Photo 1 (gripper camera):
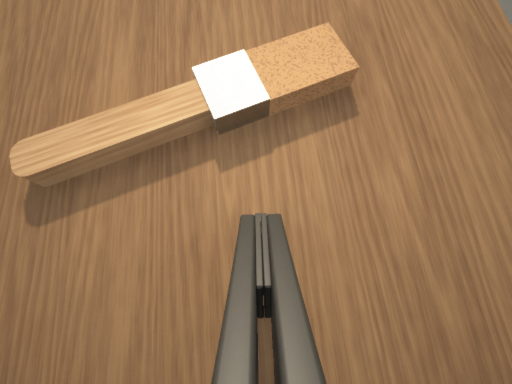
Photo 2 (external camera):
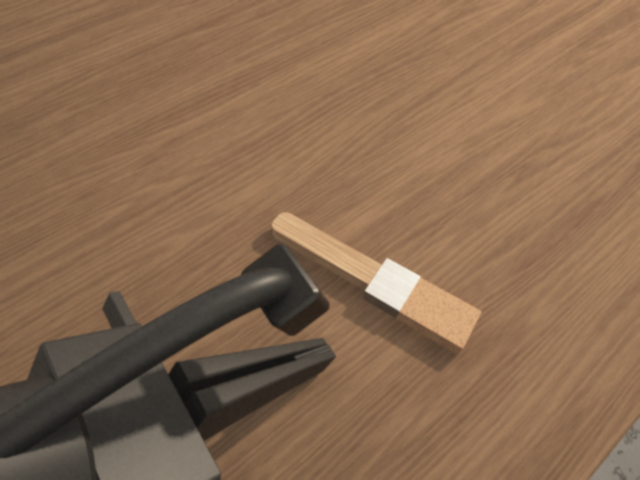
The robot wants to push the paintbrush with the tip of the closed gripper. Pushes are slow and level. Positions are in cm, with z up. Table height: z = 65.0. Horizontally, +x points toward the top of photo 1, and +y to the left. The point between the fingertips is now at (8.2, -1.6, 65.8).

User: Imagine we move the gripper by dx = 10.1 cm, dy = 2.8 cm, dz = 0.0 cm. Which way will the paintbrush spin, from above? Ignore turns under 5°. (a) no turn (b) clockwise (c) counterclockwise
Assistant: c
